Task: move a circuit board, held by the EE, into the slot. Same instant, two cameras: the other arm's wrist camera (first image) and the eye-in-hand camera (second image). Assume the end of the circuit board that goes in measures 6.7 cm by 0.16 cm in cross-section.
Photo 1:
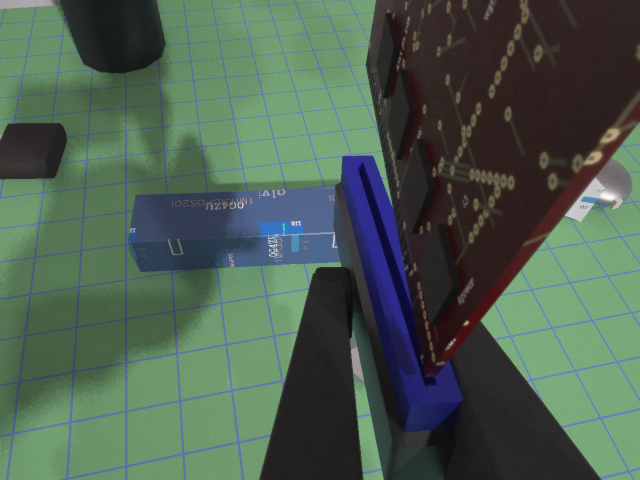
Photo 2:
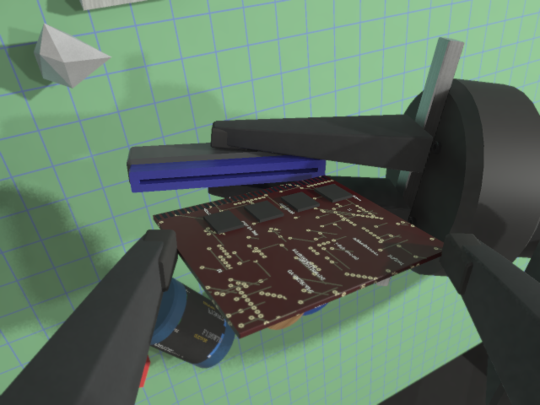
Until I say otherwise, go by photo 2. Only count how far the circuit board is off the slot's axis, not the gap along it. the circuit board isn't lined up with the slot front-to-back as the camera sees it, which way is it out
back, away from the camera
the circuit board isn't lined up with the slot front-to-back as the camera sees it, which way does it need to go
forward, toward the camera
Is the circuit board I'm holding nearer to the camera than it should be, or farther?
It's farther than it should be.
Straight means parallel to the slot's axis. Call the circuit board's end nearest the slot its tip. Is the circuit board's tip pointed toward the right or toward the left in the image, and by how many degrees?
Toward the left, 18°
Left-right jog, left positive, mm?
3 mm
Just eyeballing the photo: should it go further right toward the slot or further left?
It should go further left.
